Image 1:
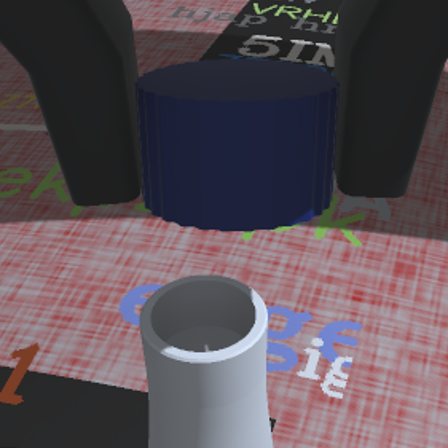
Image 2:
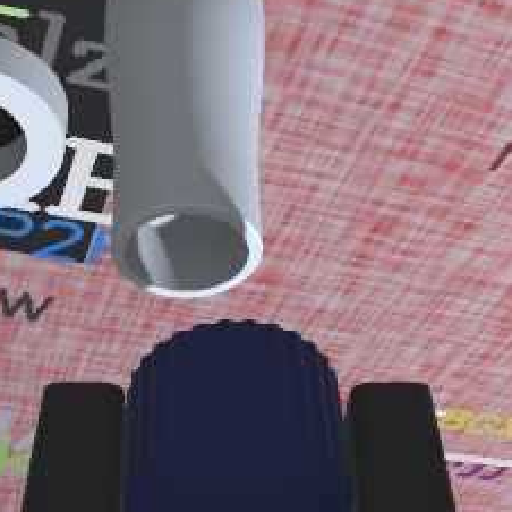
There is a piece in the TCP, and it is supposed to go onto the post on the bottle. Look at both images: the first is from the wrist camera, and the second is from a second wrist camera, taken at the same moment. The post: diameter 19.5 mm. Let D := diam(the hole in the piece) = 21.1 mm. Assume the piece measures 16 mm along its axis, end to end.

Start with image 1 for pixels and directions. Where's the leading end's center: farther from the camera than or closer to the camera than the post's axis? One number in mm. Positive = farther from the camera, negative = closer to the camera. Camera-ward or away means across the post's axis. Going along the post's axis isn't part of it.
0.5
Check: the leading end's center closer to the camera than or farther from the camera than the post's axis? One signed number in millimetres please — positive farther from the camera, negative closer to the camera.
0.5
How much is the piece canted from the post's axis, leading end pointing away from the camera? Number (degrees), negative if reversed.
-13
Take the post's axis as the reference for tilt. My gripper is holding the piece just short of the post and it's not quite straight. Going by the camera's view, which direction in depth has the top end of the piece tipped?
Away from the camera
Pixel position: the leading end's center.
[237, 194]
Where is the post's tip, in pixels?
[203, 314]
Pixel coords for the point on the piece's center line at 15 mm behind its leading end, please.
[237, 87]
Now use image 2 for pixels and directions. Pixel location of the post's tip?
[186, 254]
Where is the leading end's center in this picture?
[233, 398]
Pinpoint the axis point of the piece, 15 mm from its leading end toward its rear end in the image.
[239, 498]
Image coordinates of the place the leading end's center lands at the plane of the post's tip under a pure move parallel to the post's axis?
[227, 251]
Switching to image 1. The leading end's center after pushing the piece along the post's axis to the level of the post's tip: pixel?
[237, 311]
